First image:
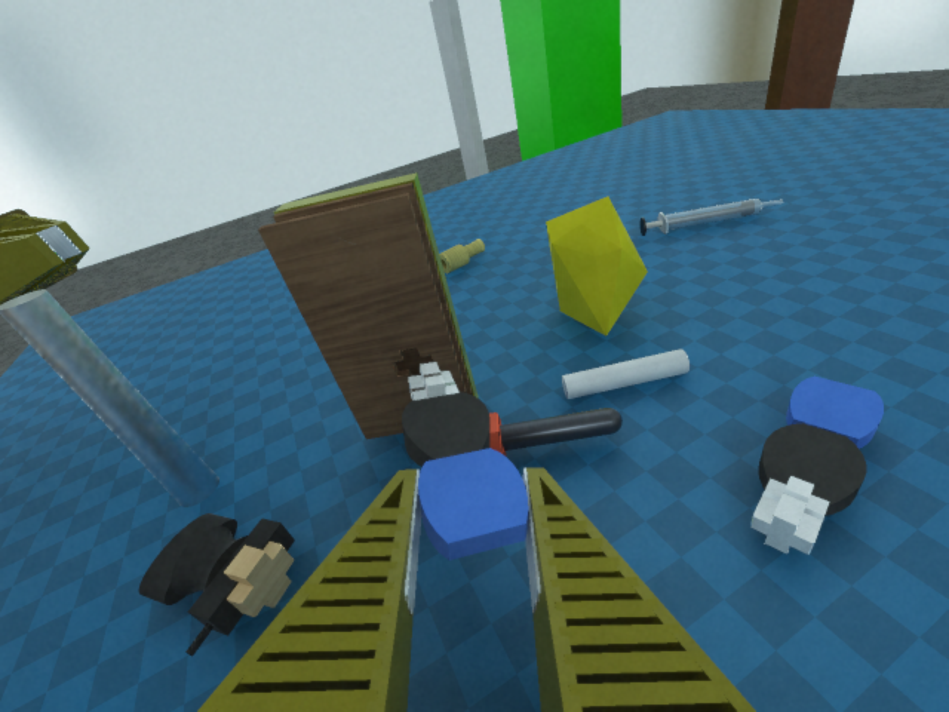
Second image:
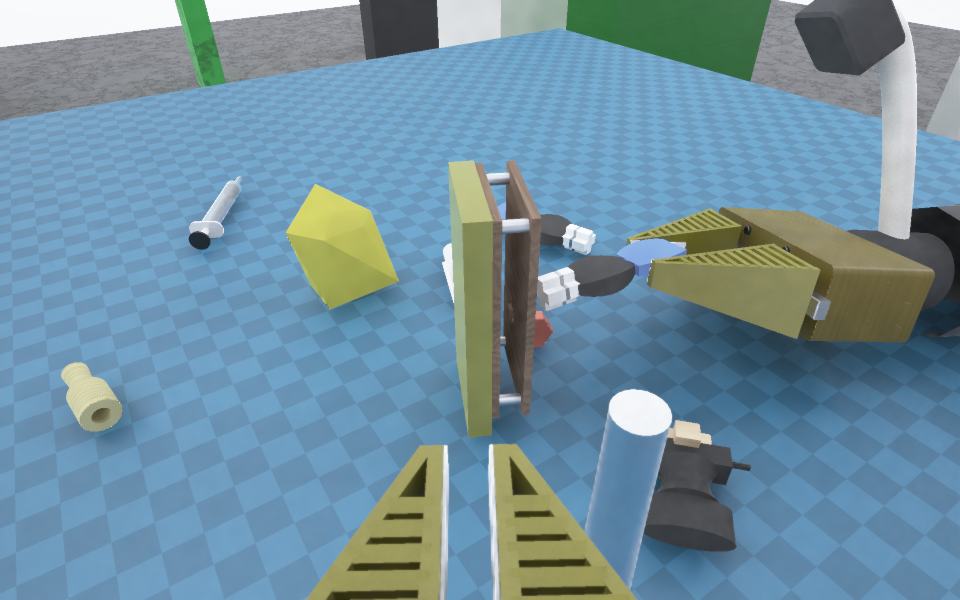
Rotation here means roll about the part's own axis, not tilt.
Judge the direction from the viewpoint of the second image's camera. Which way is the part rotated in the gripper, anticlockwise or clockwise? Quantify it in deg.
1° clockwise

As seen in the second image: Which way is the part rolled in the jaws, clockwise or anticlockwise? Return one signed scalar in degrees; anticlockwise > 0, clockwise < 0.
-1
